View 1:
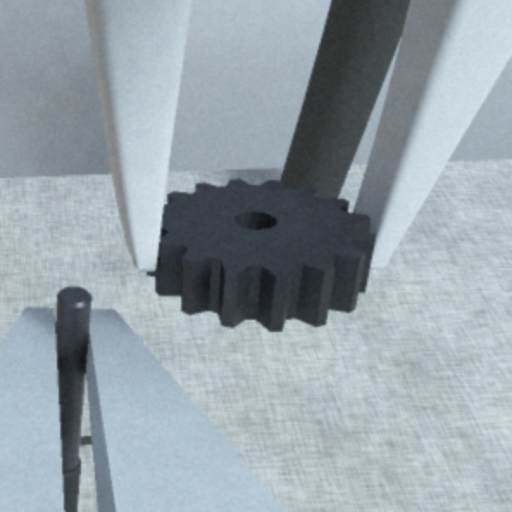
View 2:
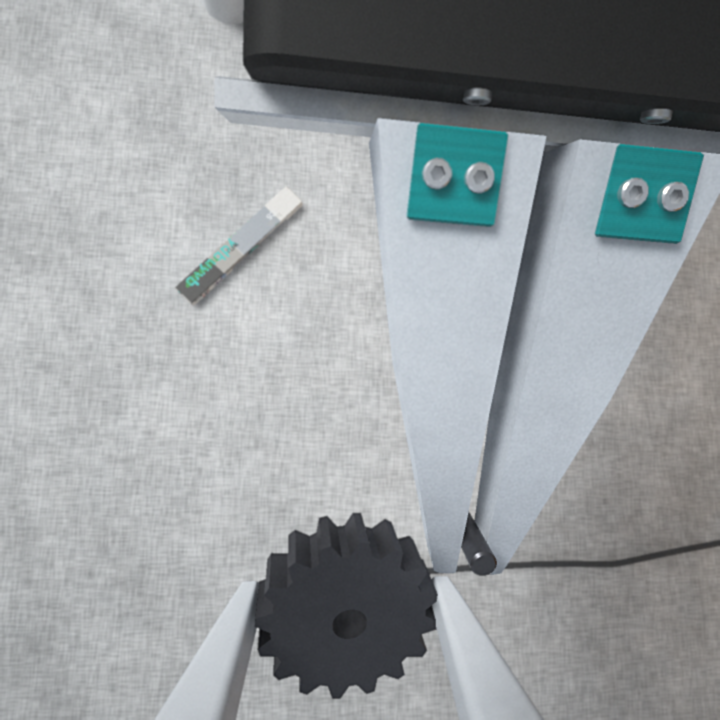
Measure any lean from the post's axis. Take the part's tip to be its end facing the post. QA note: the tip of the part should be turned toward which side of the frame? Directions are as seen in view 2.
Right
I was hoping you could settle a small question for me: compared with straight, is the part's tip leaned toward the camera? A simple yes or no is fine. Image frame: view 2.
Yes
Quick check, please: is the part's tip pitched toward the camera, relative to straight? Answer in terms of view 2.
Yes
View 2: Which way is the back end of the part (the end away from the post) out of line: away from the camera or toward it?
Away from the camera
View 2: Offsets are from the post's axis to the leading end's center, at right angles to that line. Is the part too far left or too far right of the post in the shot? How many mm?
Left, 33.1 mm
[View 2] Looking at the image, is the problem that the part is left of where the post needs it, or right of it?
It's left of it.
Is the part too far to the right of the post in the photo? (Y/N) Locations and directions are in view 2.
N
